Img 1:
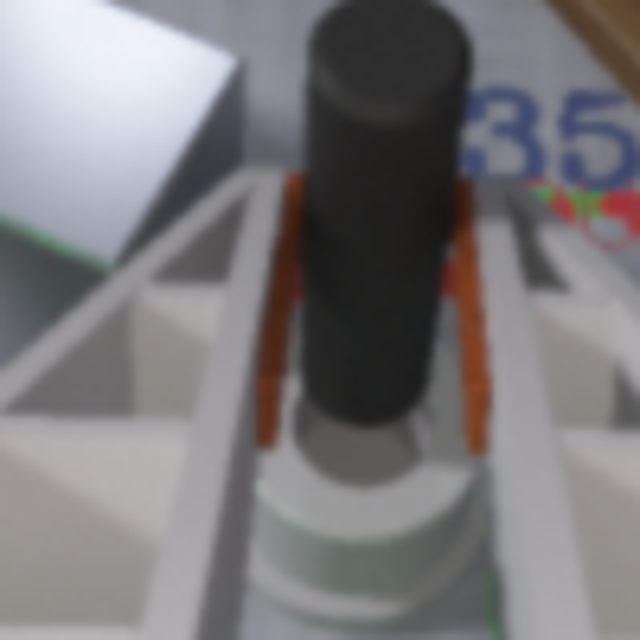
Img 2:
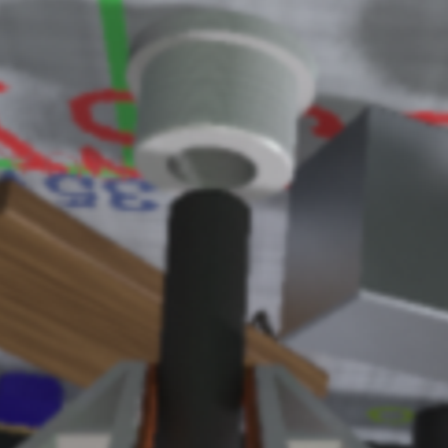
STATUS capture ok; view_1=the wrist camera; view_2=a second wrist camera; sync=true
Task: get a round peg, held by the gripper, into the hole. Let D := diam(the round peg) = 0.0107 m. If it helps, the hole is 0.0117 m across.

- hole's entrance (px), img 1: (361, 423)
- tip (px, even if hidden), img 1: (364, 374)
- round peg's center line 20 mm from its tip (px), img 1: (375, 245)
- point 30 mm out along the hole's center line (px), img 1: (392, 230)
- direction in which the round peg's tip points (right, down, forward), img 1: [-0.05, 0.51, 0.86]
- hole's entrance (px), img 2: (212, 168)
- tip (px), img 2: (210, 204)
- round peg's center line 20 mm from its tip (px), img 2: (202, 350)
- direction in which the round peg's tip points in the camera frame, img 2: [0.05, -0.96, 0.28]
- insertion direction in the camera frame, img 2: [0.09, -0.96, 0.28]
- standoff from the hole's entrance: 3.6 mm
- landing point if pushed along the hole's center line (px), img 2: (212, 178)
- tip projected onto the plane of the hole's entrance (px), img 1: (361, 394)
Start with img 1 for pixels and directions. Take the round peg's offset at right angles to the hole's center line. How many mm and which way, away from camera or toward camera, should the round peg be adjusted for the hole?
2.7 mm toward the camera.
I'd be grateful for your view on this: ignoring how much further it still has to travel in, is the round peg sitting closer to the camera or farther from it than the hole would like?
farther
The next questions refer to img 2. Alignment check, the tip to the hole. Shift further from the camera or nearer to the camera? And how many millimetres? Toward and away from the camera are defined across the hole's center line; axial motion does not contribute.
2.7 mm nearer
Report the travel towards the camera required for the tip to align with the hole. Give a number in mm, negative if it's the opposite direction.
+2.7
